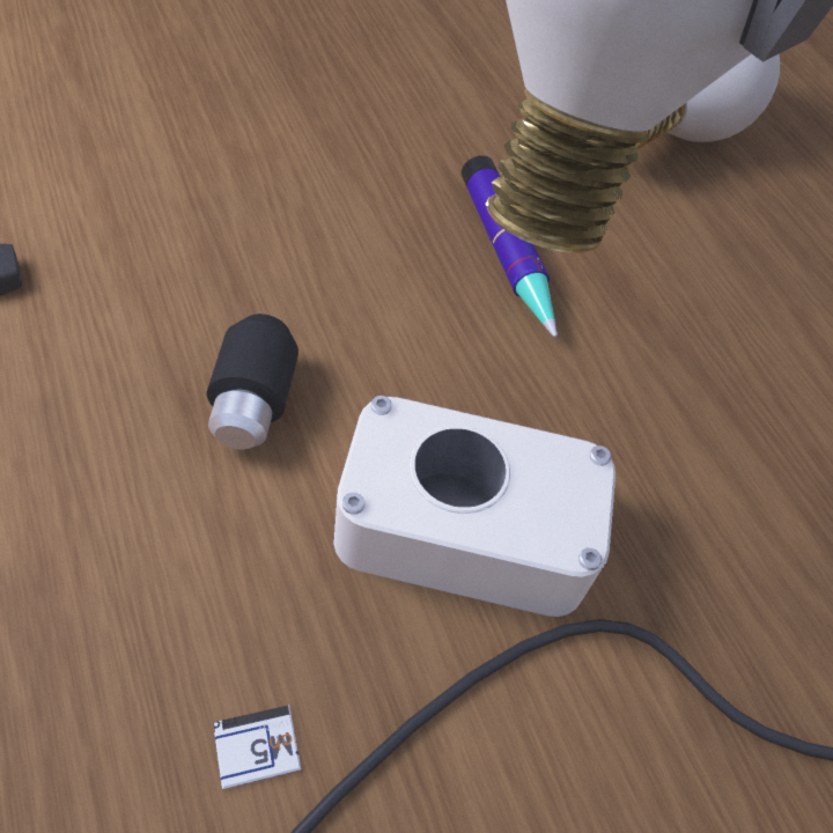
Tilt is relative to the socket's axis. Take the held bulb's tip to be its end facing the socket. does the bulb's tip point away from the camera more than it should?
no
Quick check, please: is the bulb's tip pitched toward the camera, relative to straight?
Yes
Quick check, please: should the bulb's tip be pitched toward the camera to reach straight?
No
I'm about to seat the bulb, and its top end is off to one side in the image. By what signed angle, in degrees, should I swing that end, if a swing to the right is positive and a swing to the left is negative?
-4°
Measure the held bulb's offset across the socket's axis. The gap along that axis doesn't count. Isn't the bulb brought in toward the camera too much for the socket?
No
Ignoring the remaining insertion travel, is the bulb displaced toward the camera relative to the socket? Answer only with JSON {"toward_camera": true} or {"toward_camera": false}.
{"toward_camera": false}
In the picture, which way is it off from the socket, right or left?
right
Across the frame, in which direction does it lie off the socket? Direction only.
right
